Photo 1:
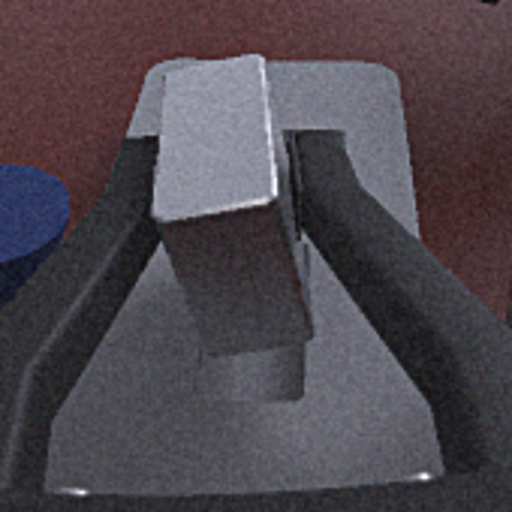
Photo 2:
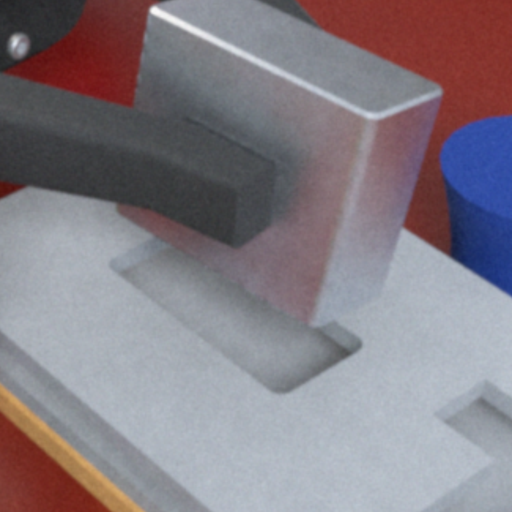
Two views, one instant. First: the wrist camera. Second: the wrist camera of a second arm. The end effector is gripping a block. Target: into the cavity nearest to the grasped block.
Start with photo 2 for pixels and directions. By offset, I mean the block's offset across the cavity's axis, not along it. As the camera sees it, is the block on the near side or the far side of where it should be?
the near side

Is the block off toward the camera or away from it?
toward

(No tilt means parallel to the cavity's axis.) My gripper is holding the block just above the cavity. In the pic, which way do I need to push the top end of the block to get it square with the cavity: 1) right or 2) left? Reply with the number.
2

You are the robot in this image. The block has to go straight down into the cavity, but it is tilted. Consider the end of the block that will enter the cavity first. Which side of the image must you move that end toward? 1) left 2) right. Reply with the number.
2

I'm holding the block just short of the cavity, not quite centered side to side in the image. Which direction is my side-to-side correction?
Leftward.

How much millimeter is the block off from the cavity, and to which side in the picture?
1.4 mm to the right

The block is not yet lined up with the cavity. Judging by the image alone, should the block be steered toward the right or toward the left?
Toward the left

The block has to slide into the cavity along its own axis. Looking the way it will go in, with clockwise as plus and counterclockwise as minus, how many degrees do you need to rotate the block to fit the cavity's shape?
+7°

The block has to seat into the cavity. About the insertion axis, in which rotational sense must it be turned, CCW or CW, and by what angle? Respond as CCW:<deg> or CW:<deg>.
CW:7

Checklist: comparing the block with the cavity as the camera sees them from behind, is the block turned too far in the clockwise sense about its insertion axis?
No

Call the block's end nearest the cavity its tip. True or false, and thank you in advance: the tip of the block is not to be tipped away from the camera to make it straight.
False
